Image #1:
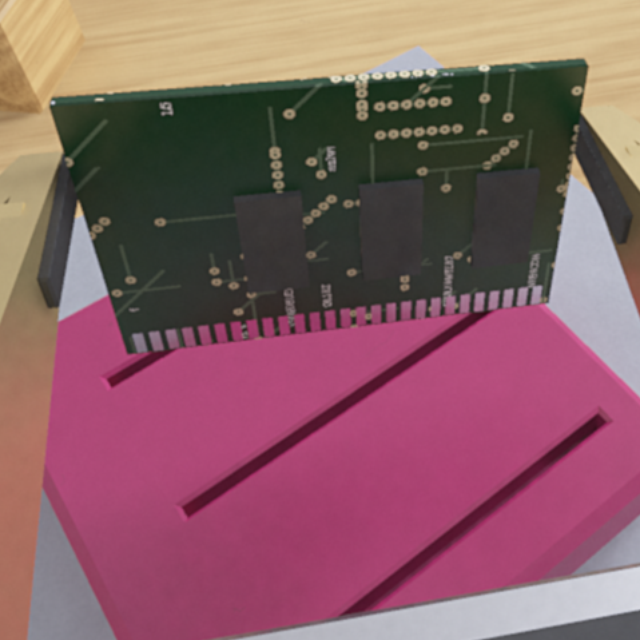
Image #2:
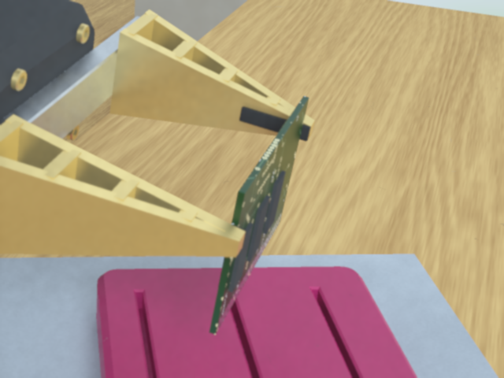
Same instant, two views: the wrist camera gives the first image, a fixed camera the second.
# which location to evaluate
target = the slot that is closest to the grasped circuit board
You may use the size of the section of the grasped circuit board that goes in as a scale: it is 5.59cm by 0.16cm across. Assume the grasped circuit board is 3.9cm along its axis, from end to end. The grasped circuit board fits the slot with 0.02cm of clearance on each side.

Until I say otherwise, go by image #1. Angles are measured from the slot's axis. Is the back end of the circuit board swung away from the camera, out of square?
Yes
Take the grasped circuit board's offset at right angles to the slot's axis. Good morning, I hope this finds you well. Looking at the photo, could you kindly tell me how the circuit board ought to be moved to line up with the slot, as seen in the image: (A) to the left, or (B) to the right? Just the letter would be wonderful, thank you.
A
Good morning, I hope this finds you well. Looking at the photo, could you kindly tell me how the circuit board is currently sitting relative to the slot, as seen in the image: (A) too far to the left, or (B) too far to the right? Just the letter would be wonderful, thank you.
B
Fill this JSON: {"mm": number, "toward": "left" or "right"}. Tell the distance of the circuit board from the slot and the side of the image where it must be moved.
{"mm": 1.4, "toward": "left"}
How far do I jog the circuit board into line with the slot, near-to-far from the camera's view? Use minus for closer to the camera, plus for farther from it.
+1.0 mm
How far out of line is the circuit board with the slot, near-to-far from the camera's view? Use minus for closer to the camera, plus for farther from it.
-1.0 mm
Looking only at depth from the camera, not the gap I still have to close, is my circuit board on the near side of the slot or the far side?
It's on the near side.
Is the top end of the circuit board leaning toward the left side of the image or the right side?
Right side
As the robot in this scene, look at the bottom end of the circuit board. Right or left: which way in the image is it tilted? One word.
left
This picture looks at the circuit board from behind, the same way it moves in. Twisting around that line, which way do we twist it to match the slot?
Counterclockwise.
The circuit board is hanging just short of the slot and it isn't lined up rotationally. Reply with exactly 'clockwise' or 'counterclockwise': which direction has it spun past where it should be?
clockwise
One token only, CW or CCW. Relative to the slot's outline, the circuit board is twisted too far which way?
CW
